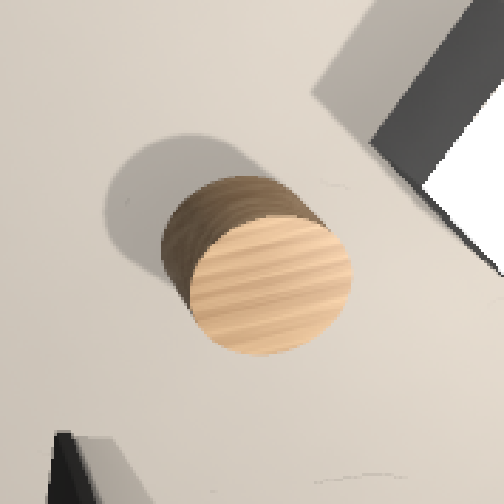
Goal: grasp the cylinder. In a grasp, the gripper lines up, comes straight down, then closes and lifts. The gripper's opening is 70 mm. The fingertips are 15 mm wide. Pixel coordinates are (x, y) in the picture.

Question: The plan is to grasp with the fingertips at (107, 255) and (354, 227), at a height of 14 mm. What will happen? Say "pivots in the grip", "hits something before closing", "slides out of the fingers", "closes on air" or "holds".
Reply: holds
